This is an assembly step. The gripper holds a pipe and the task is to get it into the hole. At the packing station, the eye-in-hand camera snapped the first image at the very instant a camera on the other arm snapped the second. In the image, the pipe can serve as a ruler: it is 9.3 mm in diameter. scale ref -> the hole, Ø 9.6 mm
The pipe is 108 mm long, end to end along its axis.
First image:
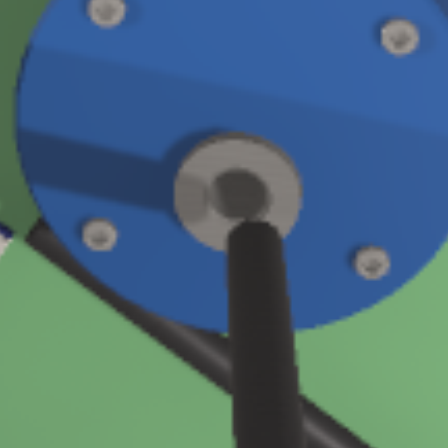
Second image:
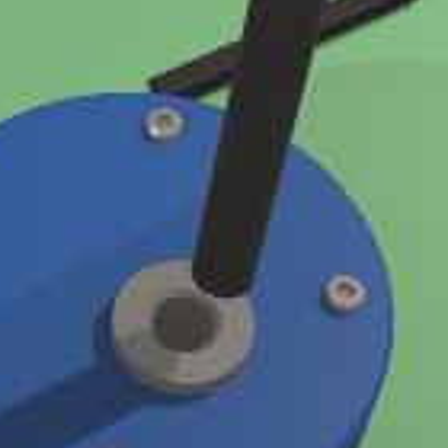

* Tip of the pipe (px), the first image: (254, 245)
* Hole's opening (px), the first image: (236, 197)
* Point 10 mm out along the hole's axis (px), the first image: (231, 224)
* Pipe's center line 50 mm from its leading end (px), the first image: (266, 403)
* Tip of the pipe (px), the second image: (222, 273)
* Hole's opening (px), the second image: (183, 320)
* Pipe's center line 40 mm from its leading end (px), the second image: (270, 74)
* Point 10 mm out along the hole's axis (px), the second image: (189, 284)
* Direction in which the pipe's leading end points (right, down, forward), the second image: [-0.08, 0.70, 0.71]
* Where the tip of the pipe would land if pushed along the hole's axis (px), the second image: (214, 316)
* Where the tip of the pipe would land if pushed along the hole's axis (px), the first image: (260, 212)
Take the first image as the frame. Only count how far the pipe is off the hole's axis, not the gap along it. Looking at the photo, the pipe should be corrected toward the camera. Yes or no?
Yes
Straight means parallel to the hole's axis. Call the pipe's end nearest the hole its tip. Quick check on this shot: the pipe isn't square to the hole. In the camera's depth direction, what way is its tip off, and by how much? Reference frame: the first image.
Away from the camera, 4°
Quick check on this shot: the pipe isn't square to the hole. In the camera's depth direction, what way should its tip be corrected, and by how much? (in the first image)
Toward the camera, 4°
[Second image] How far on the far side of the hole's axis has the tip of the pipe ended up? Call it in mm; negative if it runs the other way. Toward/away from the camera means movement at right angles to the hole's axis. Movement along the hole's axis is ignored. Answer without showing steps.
2
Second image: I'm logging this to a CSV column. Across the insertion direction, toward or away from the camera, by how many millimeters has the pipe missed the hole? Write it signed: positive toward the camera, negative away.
-2
